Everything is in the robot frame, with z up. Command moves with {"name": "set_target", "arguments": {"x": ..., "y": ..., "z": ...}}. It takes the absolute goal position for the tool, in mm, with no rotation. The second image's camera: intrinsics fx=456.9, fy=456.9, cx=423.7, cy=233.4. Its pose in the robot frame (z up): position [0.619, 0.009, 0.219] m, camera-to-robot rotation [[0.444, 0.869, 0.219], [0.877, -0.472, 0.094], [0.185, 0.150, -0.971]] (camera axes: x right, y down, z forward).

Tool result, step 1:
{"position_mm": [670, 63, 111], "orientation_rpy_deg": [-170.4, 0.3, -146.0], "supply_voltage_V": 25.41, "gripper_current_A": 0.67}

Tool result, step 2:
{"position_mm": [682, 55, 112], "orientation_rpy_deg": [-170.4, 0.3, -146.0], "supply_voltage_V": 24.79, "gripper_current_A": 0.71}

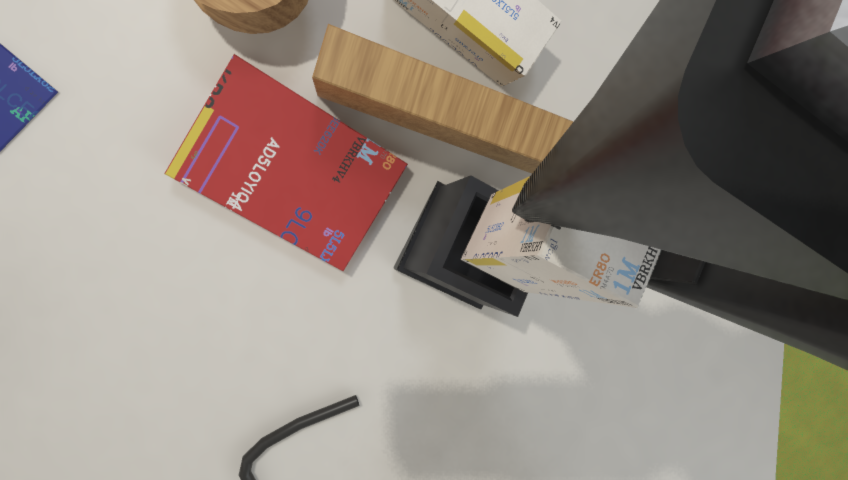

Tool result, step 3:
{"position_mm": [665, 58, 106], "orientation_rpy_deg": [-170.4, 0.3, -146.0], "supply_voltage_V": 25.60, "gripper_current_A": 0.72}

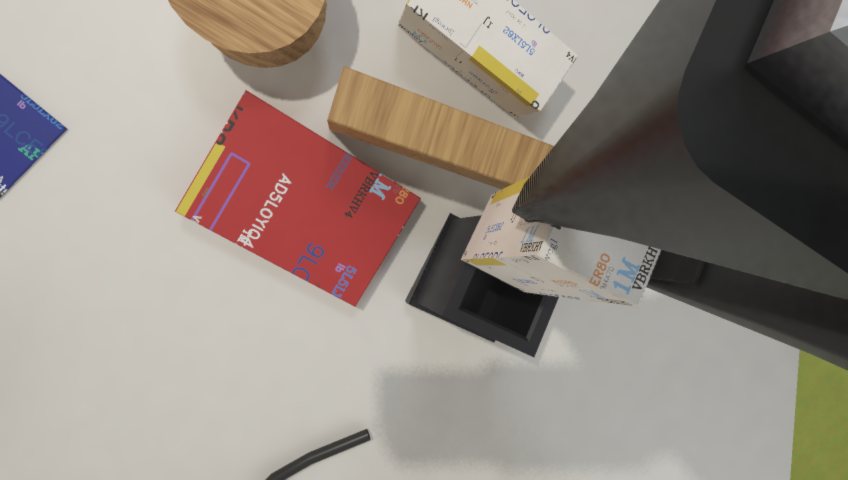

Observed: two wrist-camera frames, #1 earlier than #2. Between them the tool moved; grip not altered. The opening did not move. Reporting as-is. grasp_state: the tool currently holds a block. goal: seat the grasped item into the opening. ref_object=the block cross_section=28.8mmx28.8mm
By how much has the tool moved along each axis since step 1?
[-5, -5, -5]
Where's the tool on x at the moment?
665 mm
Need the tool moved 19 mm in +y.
{"name": "set_target", "arguments": {"x": 665, "y": 77, "z": 106}}
